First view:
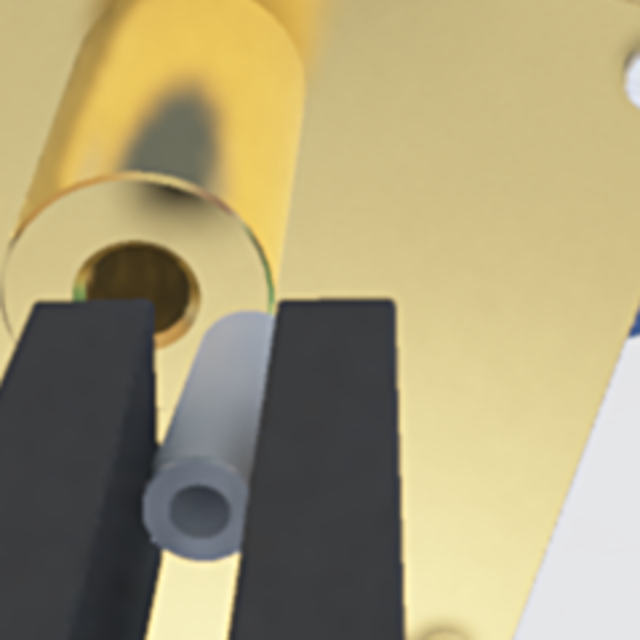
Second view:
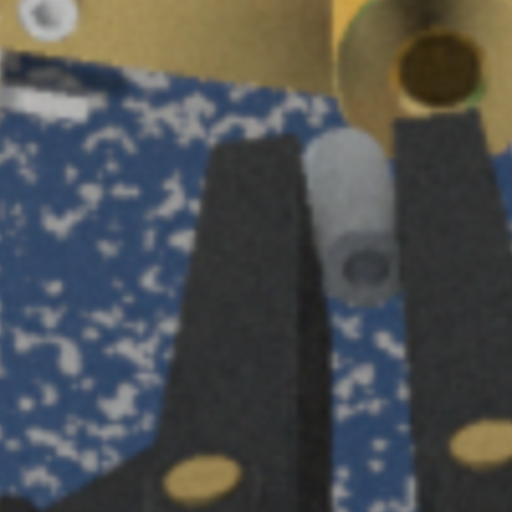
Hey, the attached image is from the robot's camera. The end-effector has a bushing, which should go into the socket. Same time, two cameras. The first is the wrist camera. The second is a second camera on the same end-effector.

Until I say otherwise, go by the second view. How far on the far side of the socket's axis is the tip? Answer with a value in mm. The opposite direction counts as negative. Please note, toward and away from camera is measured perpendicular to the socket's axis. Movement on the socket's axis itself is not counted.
2.8
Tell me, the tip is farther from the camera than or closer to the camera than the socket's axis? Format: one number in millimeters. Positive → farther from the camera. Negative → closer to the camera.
2.8
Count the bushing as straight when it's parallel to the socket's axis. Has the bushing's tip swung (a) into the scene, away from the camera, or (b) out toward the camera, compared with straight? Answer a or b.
b
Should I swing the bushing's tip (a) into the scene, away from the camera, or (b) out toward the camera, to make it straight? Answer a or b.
a
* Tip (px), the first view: [252, 359]
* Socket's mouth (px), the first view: [136, 297]
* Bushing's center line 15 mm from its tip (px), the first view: [211, 477]
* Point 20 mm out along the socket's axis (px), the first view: [97, 451]
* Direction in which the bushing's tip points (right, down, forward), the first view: [0.00, -0.31, 0.95]
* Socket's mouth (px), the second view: [440, 75]
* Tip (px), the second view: [344, 166]
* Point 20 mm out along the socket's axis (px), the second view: [450, 166]
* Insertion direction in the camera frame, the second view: [-0.02, -0.24, 0.97]
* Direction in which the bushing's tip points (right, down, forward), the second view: [-0.10, -0.26, 0.96]
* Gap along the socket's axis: 12.3 mm
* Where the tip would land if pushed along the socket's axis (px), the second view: [343, 110]
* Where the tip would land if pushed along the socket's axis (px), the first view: [266, 269]
